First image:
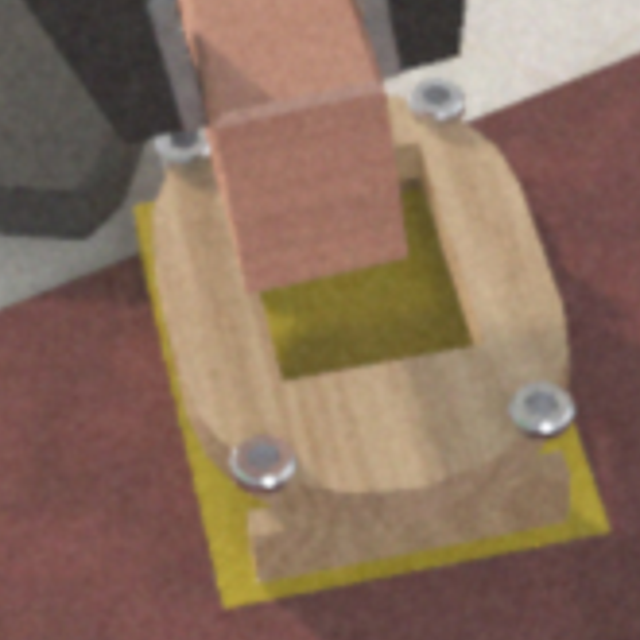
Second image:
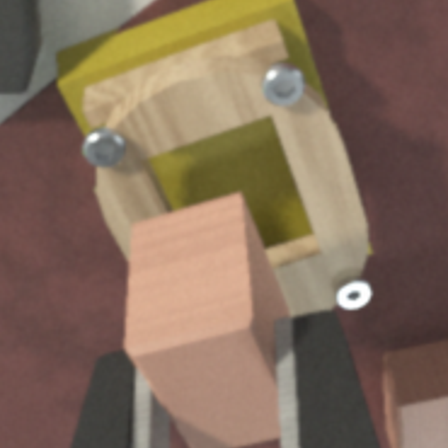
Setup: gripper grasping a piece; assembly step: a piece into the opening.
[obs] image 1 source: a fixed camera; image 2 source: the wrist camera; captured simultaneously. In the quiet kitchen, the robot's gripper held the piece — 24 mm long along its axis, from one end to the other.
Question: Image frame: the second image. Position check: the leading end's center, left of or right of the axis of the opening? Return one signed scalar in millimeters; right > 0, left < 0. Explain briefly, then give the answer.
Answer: Leading end at [214, 265], opening at [236, 209]
Gap along the axis ≈ 10.6 mm
Pushed straight in, it lands at [208, 219]
Its miss has a component of 29.5 px left
Scale that way ≈ 6.54 px/mm
Offset = 29.5 / 6.54 = 4.5 mm
Final answer: -4.5
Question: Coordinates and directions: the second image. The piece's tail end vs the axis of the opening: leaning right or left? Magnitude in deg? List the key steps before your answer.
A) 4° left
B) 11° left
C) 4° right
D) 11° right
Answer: Leading end at [214, 265]
20 mm back along its center line: [220, 373]
If it were straight, that would be at [230, 370]
The difference has a component of 10.2 px left
At about 7.94 px/mm, that's 10.2 / 7.94 = 1.3 mm
Its tail end leans asin(1.3 / 20) = 4° that way, so its leading end points right
Final answer: A
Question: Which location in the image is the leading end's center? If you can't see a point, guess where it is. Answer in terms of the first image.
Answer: [303, 192]
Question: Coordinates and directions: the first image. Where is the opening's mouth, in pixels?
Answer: [353, 257]
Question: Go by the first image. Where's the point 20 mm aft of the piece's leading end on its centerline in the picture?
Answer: [279, 44]
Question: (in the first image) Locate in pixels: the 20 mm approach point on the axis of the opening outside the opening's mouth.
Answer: [346, 114]
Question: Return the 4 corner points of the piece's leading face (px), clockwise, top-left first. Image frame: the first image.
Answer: [212, 128], [349, 98], [398, 258], [254, 291]
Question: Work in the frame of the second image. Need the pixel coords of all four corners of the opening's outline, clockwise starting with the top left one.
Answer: [140, 160], [271, 114], [321, 253], [206, 290]
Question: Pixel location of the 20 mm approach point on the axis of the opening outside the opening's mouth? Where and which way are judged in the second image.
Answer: [253, 301]
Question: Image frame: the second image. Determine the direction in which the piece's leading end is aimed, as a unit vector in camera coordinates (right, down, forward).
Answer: [-0.01, -0.64, 0.76]
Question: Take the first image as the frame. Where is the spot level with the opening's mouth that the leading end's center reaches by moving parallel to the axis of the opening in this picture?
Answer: [307, 266]
